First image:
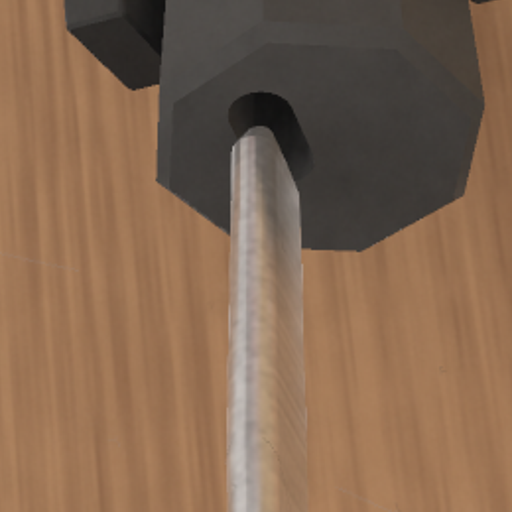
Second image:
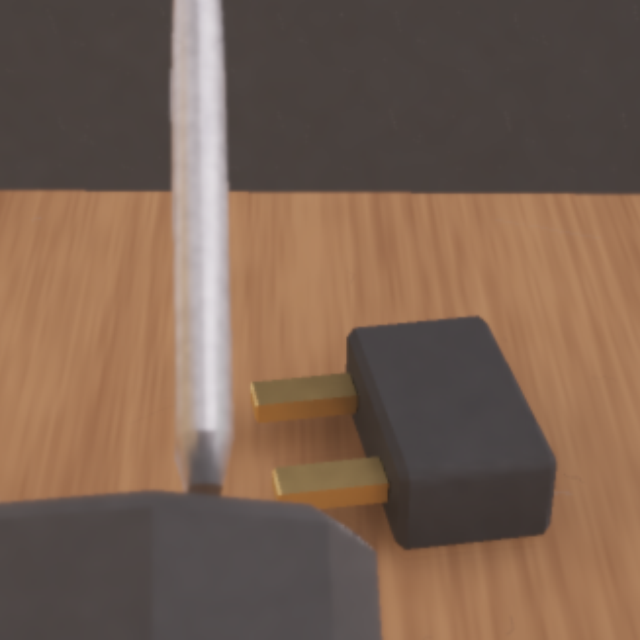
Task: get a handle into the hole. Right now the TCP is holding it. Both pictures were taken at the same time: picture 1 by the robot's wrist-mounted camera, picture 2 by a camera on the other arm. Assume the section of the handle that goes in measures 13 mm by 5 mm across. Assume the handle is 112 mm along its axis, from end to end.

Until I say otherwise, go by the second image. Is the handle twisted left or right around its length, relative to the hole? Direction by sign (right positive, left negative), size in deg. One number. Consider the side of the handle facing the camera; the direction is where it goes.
0.0
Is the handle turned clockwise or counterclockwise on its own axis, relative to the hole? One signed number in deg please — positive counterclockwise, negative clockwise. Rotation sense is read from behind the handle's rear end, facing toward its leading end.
0.0
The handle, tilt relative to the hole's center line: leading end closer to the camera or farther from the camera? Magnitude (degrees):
0.0 degrees
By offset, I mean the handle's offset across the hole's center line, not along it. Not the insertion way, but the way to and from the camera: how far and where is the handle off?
1.0 mm too close to the camera
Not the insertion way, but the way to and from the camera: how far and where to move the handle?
1.0 mm farther from the camera
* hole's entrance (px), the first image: (271, 139)
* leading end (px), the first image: (266, 149)
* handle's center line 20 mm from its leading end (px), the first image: (266, 289)
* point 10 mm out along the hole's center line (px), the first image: (272, 204)
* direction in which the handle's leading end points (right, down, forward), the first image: [-0.02, -0.66, 0.76]
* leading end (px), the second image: (204, 492)
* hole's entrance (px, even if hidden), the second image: (200, 524)
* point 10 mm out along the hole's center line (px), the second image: (199, 411)
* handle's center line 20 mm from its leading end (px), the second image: (200, 276)
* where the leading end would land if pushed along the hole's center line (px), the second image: (204, 522)
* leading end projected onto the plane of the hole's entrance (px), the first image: (266, 133)
